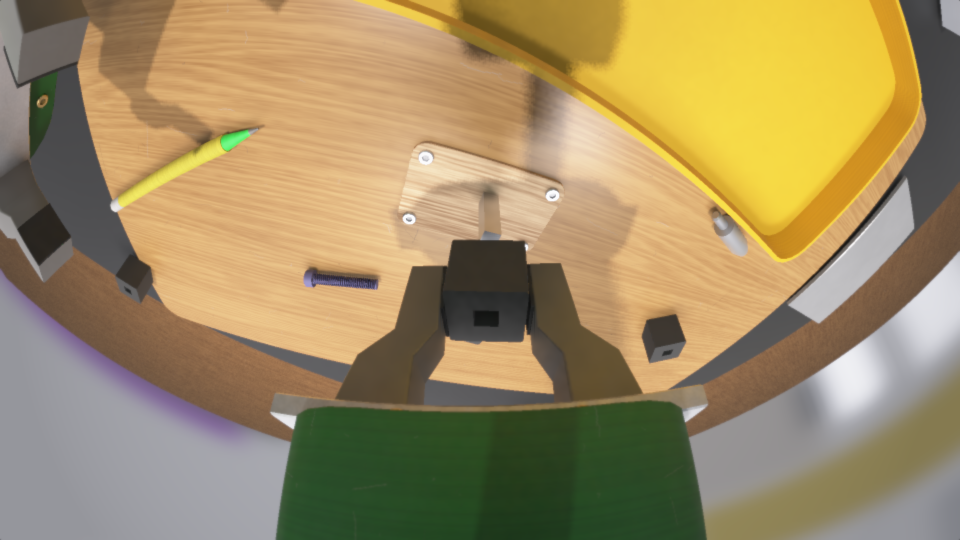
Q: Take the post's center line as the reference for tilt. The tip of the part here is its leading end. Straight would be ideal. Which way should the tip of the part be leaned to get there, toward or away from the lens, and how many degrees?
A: Toward the lens, 4°
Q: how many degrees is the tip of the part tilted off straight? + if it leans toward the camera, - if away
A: -4°
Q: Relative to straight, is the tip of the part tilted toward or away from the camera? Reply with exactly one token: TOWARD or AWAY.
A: AWAY
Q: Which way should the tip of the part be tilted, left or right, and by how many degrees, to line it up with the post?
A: Left, 3 degrees
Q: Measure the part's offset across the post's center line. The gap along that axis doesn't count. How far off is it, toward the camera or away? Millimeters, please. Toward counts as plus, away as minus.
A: -0.7 mm
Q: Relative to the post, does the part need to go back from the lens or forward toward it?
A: Forward toward the lens, 0.7 mm.
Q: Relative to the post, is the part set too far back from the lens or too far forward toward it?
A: Too far back from the lens, 0.7 mm.
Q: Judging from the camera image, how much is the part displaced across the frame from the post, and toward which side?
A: 0.7 mm toward the left
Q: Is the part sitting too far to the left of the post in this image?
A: Yes
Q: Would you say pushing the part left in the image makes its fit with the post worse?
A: Yes
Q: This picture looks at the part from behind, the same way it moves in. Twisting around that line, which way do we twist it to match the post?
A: Clockwise.
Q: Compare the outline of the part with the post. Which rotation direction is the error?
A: Counterclockwise
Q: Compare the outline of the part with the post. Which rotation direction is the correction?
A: Clockwise
